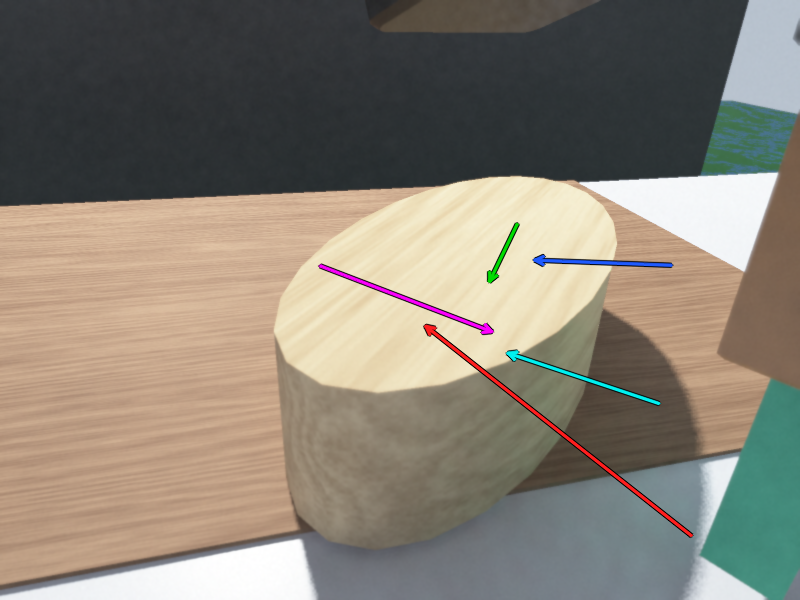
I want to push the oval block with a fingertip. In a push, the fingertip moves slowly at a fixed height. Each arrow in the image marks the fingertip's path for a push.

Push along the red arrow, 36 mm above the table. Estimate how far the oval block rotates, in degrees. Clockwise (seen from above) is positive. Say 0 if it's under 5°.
12
